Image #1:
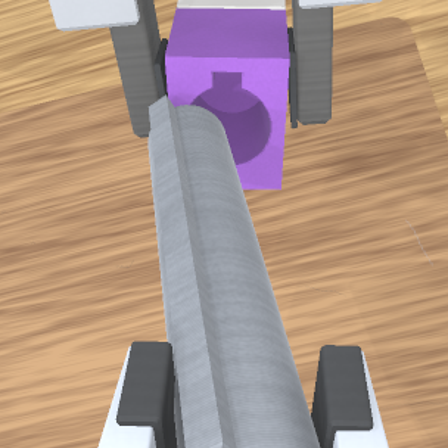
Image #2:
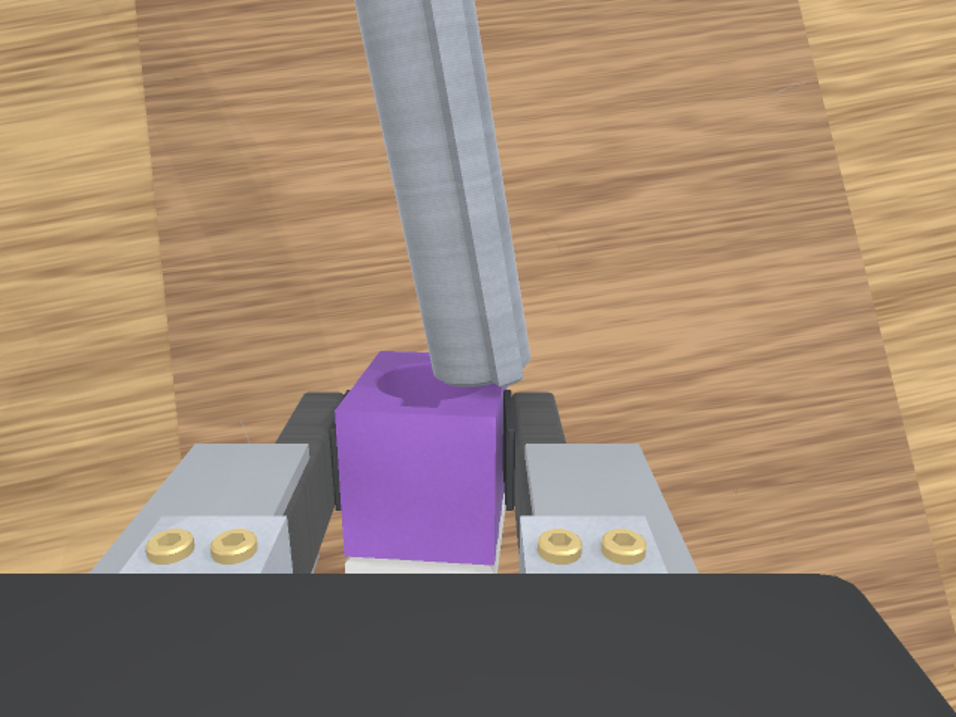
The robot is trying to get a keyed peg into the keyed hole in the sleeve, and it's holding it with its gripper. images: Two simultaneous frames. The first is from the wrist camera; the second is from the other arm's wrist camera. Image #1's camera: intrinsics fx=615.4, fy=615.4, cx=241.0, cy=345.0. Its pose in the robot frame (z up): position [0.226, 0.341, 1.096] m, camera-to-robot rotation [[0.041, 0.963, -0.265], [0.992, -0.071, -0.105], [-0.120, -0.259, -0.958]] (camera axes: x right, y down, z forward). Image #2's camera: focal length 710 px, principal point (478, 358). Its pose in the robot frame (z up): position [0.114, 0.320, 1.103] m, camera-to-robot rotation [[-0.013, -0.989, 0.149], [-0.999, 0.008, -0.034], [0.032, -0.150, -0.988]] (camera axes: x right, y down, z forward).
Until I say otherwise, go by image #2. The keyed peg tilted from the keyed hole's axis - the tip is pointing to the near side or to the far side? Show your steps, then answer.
If it were straight, the keyed peg would be seen about 71° from end-on
It's seen about 68° from end-on
Its tail end leans 71 - 68 = 3° to the near side, so its tip points to the far side
So: Far side

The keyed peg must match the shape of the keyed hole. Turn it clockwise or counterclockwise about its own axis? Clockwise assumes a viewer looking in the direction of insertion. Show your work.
Across its tip, its midline runs from (443, 381) to (520, 355)
Matched to the keyed hole, that would run from (440, 373) to (525, 362)
So it's rolled about 30° counterclockwise
So: Clockwise

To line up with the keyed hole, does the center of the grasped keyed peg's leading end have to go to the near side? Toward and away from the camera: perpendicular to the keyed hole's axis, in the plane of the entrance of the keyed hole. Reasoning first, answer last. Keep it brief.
Image #2: tip at (482, 368), keyed hole at (430, 379)
Image #1: tip at (187, 141), keyed hole at (227, 128)
Let g be the gap along the axis, d the offset away from image #2's camera, and s the offset to the right in image #2
s ≈ 10.5 mm
In image #2 it looks 2.1 mm out along the axis: 0.94 g + 0.34 d - 0.01 s = 2.1
In image #1 it looks 3.9 mm out along the axis: 0.48 g + 0.86 d + 0.17 s = 3.9
Solving: g = 1.8 mm, d = 1.4 mm
So: Yes

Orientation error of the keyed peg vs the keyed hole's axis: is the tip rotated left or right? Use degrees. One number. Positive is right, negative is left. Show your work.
Tip at (482, 368)
50 mm back along its center line: (435, 110)
If it were straight, that would be at (484, 106)
The difference has a component of 49.2 px left
At about 5.59 px/mm, that's 49.2 / 5.59 = 8.8 mm
Its tail end leans asin(8.8 / 50) = 10° that way, so its tip points right
So: 10

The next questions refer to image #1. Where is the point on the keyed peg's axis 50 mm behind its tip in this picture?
(210, 257)

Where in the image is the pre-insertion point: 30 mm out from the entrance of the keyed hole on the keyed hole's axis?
(223, 197)

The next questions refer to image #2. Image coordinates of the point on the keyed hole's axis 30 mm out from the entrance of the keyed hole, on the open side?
(427, 229)

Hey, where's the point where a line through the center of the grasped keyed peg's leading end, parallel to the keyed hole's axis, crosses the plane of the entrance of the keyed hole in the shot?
(482, 377)

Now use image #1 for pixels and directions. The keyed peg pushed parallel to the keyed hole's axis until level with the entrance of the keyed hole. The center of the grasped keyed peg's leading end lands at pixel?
(187, 137)
